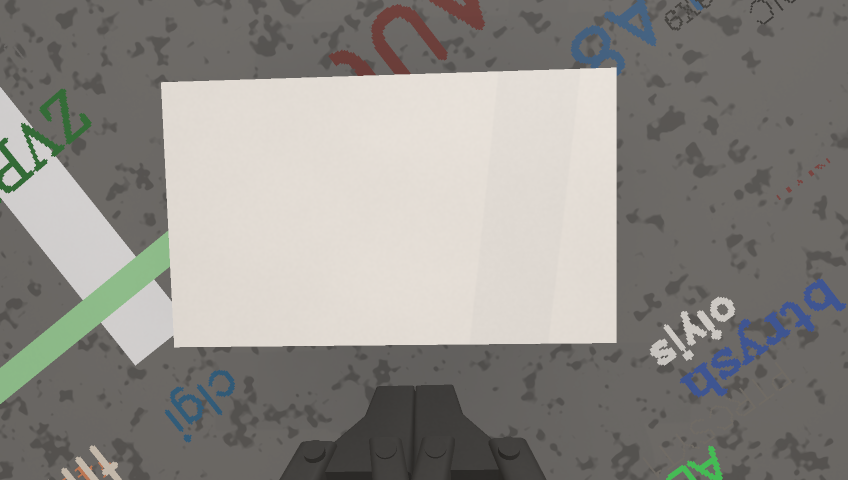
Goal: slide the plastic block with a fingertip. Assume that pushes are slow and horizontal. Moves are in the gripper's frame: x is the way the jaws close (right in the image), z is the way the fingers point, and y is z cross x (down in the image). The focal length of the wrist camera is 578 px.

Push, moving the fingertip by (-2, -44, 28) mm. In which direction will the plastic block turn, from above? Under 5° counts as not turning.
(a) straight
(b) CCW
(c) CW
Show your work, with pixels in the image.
The push goes from (417, 411) to (399, 197).
In the image, it goes mostly up.
The center of mass is at (398, 210).
The push's line passes through the center of mass.
Pushing up, through the center of mass, slides it with almost no turn.
Answer: a

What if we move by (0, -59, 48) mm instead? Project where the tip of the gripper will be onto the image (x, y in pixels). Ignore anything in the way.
(408, 107)

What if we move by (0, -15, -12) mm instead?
(411, 414)
